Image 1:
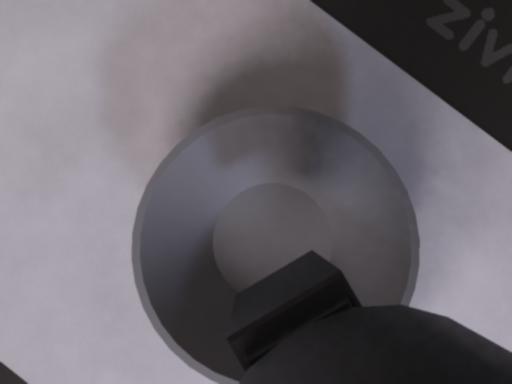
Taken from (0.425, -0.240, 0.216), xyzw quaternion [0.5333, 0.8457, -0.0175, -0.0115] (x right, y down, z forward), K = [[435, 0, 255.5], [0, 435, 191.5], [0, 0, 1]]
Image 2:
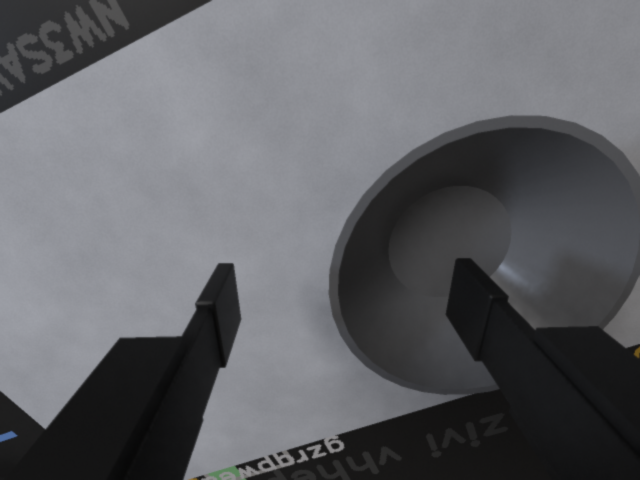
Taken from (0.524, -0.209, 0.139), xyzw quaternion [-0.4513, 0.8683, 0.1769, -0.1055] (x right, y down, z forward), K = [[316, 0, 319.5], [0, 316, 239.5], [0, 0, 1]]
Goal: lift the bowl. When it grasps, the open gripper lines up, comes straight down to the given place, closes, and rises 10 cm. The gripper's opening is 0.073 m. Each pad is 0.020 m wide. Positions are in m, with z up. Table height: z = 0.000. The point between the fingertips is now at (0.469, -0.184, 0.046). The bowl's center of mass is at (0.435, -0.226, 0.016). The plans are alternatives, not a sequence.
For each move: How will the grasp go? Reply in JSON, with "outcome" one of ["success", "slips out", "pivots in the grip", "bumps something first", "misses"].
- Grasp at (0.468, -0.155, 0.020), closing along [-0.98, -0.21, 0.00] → {"outcome": "bumps something first"}
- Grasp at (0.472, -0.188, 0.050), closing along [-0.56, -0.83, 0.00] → {"outcome": "misses"}
